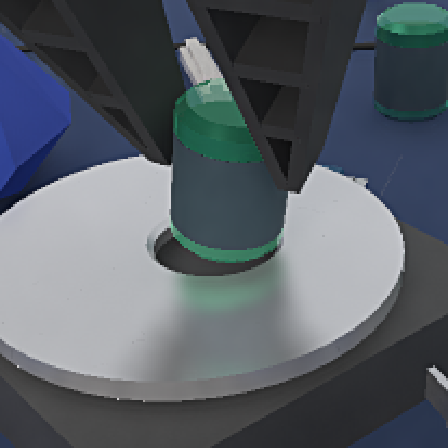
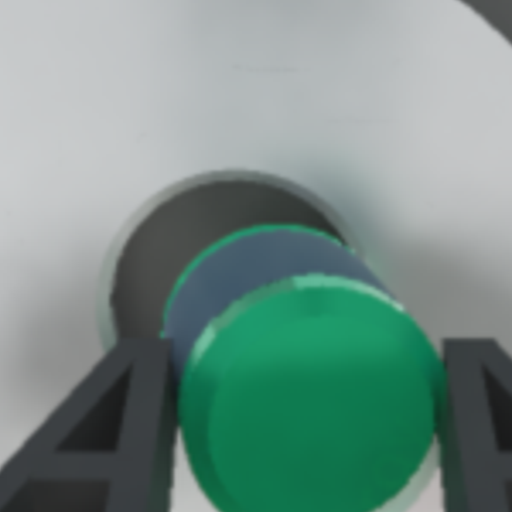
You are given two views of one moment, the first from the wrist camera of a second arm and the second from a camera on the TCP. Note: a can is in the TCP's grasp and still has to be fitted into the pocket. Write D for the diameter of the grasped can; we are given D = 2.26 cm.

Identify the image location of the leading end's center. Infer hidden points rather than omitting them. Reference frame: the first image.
[225, 235]

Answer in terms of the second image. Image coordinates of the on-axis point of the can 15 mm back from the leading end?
[296, 376]

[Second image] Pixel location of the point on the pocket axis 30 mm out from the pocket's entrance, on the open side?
[222, 401]

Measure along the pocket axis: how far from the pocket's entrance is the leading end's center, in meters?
0.0028 m

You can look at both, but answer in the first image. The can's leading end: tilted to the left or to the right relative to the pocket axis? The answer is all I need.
left

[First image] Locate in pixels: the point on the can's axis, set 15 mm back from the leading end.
[231, 169]

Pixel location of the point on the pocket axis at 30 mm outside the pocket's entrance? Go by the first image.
[204, 99]

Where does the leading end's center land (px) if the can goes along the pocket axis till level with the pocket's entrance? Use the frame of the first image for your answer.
[226, 247]

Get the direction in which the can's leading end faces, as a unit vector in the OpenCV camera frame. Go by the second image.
[-0.16, -0.19, 0.97]

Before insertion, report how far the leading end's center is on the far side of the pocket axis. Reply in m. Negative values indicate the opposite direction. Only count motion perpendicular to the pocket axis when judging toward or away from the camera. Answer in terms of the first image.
-0.0036

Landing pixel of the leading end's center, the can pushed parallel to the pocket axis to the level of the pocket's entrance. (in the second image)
[273, 324]

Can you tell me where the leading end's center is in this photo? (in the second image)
[273, 332]

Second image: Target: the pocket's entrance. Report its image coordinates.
[235, 307]

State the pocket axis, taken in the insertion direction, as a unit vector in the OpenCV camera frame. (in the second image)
[-0.01, -0.19, 0.98]

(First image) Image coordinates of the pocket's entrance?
[215, 238]

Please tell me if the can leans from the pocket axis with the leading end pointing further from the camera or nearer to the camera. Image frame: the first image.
further

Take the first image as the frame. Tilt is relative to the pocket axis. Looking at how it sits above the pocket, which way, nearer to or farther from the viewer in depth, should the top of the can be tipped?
Away from the viewer

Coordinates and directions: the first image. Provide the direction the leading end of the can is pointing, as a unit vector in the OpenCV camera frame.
[-0.10, 0.73, 0.68]

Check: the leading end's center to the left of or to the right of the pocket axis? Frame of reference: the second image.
right

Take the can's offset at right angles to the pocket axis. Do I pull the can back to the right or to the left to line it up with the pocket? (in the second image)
left
